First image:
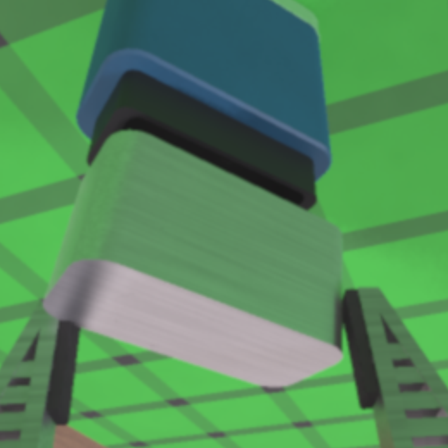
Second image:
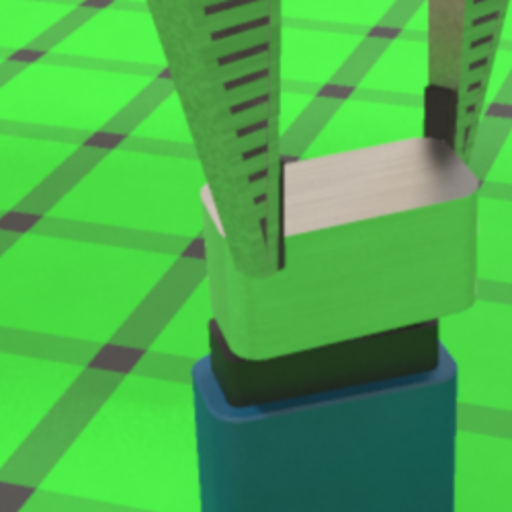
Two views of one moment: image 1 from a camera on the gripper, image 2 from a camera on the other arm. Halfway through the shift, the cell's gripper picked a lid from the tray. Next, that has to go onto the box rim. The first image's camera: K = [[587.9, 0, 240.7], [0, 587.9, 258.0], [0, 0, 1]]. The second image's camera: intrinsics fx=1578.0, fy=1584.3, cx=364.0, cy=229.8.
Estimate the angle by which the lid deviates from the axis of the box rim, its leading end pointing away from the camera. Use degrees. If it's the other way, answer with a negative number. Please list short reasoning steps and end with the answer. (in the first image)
If it were straight, the lid would be seen about 50° from end-on
It's seen about 53° from end-on
Its rear end leans 53 - 50 = 3° away from the camera, so its leading end points towards the camera
Answer: -3
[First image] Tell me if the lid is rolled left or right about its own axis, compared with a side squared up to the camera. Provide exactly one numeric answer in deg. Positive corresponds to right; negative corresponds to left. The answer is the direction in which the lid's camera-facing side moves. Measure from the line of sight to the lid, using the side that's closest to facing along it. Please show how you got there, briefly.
Across its leading end, its midline runs from (94, 159) to (316, 259)
Square to the camera, that would run from (87, 194) to (339, 232)
So it's rolled about 24° right
Answer: 24
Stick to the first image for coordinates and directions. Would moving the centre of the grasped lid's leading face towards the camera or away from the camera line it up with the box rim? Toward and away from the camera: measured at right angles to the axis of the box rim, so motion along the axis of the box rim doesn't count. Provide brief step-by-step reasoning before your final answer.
The first image: leading end at (215, 213), box rim at (205, 182)
The second image: leading end at (343, 302), box rim at (323, 321)
Let g be the gap along the axis, d the offset away from the first image's camera, and s the offset to the right in the first image
s ≈ 2.0 mm
In the first image it looks 5.6 mm out along the axis: 0.73 g + 0.68 d - 0.01 s = 5.6
In the second image it looks 3.5 mm out along the axis: 0.86 g - 0.36 d + 0.37 s = 3.5
Solving: g = 4.6 mm, d = 3.3 mm
Answer: Towards
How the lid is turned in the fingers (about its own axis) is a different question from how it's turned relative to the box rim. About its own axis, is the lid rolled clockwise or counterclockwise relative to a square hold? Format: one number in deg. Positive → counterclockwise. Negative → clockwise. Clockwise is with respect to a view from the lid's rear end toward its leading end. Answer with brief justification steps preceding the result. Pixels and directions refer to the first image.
Across its leading end, its midline runs from (94, 159) to (316, 259)
Square in the fingers, that would run from (89, 203) to (342, 224)
So it's rolled about 31° clockwise
Answer: -31
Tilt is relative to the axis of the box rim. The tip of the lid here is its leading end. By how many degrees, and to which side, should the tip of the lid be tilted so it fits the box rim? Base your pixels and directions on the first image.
4° to the left
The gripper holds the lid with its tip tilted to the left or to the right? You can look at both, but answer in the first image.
The tip is tilted to the right.
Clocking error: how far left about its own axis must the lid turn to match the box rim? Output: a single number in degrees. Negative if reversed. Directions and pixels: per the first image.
-1
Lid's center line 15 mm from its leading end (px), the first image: (204, 281)
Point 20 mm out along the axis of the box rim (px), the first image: (200, 270)
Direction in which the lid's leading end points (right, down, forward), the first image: [0.09, -0.83, 0.55]
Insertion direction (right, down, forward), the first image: [0.01, -0.81, 0.58]
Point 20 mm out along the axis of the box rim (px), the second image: (322, 227)
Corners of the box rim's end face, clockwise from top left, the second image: (205, 318), (411, 281), (443, 324), (227, 364)
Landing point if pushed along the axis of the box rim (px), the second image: (344, 323)
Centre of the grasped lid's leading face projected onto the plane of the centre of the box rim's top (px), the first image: (215, 195)
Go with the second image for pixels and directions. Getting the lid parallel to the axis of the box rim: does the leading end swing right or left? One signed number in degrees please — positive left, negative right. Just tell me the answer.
1
